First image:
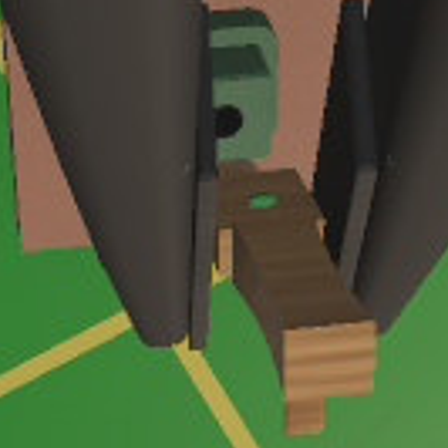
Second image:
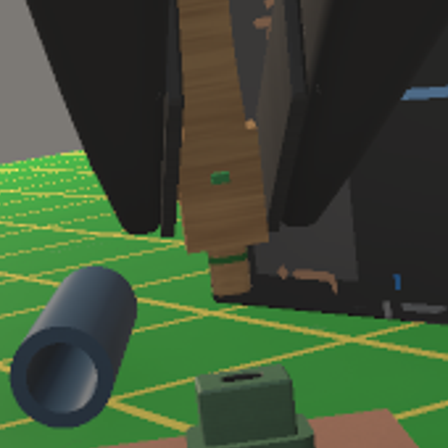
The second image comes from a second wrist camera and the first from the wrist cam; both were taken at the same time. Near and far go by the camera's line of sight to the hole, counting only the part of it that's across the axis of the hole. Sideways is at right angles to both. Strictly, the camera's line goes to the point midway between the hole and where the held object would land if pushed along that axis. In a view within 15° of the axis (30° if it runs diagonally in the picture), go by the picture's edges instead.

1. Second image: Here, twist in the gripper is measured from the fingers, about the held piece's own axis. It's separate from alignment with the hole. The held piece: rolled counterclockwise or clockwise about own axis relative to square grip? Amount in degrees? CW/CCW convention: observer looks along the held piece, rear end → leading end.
1 degree counterclockwise
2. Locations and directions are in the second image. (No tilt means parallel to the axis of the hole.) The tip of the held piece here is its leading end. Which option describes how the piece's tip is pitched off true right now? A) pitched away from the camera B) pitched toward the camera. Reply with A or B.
A
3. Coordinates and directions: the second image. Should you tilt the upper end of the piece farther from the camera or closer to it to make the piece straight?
farther
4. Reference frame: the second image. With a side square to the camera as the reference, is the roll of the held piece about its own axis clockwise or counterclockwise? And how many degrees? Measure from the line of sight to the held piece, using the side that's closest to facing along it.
Hard to tell from this view: probably between 14 degrees clockwise and 18 degrees counterclockwise. I'd look again from closer, or from another side.
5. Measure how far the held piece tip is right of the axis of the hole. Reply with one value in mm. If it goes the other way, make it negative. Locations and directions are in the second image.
0.0
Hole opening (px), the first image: (217, 122)
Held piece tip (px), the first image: (234, 172)
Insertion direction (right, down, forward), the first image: [-0.09, -0.66, 0.74]
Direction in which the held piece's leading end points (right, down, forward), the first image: [-0.10, -0.55, 0.83]
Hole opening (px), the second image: (241, 377)
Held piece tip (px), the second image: (232, 290)
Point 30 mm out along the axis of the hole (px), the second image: (214, 139)
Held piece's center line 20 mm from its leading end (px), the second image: (213, 133)
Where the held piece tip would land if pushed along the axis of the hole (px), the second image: (241, 377)
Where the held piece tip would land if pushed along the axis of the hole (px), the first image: (217, 122)
